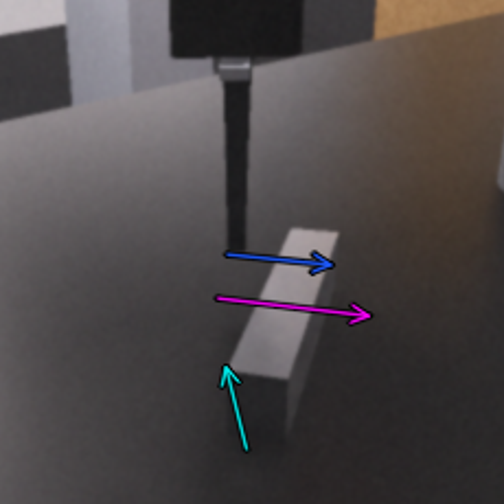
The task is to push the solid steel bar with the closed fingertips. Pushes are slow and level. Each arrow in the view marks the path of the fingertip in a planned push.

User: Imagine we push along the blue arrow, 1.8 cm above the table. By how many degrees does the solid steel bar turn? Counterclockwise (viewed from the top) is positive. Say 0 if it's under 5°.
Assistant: -18
